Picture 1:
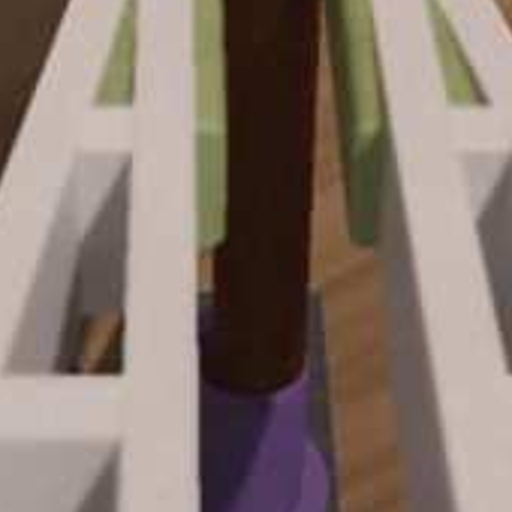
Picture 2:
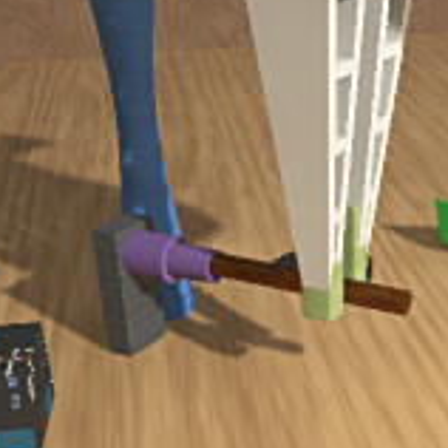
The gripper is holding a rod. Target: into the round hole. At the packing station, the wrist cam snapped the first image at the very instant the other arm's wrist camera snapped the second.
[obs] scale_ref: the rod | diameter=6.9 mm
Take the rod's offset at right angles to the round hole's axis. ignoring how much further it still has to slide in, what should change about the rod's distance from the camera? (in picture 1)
make it farther

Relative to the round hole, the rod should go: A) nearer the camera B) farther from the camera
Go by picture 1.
B

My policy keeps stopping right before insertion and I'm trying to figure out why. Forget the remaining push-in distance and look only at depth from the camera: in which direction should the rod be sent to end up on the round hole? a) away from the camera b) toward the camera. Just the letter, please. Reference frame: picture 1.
a

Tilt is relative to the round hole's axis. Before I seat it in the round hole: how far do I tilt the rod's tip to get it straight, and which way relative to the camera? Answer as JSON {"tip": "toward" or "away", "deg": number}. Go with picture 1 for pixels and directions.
{"tip": "away", "deg": 2}

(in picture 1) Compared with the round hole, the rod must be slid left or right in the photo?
Left
